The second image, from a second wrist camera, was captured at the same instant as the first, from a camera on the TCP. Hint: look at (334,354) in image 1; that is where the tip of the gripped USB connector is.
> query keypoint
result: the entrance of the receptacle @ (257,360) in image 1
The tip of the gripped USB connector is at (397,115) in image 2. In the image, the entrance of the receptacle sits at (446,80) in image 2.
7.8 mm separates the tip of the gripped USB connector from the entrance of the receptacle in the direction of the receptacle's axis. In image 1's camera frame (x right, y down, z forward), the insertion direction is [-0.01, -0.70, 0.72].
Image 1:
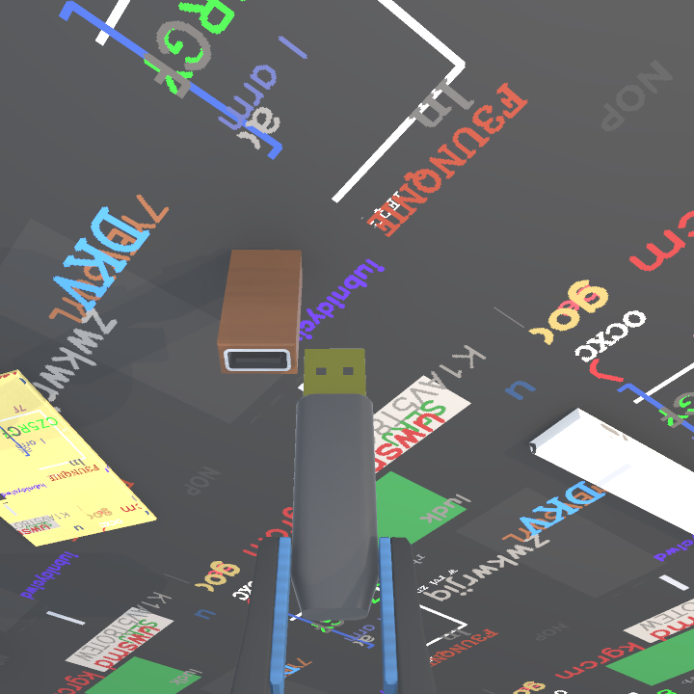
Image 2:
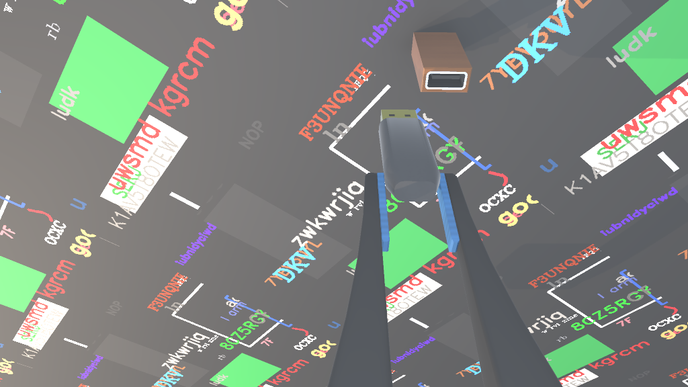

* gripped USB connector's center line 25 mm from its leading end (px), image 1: (334,465)
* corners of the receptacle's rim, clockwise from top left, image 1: (227,351), (286,351), (287,368), (229,368)
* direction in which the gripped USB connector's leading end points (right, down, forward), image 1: [-0.01, -0.80, 0.60]
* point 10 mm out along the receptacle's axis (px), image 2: (450,94)
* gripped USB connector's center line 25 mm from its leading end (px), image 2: (404,145)
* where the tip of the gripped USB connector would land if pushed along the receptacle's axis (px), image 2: (396,104)
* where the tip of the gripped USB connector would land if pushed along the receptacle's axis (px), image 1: (334,328)
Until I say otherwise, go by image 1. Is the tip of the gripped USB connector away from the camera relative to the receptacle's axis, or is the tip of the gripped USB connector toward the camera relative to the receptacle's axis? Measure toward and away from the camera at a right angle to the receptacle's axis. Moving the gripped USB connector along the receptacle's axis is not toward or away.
toward
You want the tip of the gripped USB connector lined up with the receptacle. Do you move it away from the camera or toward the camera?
away
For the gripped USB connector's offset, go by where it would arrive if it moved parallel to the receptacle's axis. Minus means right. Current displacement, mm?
-16.0 mm
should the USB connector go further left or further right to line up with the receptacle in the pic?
further left
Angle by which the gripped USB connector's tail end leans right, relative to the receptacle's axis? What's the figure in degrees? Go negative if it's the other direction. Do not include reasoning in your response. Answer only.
1
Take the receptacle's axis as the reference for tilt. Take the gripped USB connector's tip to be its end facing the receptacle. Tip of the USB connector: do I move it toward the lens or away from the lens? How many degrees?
Away from the lens, 9°
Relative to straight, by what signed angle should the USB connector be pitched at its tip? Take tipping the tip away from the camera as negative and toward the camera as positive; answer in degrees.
-9°
